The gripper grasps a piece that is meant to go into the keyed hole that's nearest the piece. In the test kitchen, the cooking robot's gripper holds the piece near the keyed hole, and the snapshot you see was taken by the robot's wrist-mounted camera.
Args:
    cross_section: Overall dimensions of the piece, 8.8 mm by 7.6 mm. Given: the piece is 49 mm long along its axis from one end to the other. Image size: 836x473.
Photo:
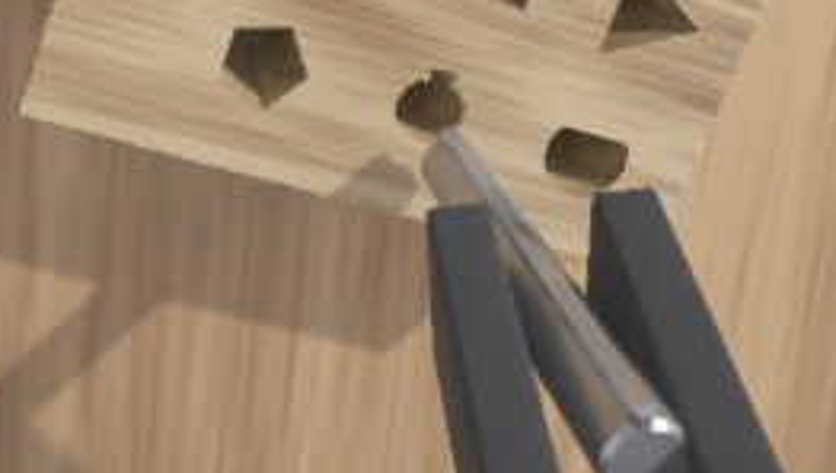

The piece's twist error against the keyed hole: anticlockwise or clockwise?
The twist error is anticlockwise.
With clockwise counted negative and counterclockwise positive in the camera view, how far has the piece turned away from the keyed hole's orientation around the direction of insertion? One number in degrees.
+26°
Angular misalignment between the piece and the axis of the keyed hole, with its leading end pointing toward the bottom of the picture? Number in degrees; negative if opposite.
0
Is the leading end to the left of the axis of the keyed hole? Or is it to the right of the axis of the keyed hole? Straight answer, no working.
Right
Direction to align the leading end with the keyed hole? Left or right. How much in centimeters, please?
Left, 0.13 cm
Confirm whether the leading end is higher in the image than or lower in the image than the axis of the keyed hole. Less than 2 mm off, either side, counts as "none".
Lower
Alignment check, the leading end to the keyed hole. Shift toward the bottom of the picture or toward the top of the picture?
Up
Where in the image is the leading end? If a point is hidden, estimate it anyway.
(450, 163)
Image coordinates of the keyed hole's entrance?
(429, 112)
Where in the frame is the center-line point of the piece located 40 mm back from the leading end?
(594, 383)
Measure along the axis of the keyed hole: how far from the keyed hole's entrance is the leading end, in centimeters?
0.52 cm
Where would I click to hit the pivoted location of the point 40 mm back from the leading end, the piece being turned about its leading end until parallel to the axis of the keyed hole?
(594, 383)
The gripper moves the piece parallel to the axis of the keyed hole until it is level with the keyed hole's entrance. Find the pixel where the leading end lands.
(437, 144)
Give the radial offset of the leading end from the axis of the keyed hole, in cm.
0.46 cm
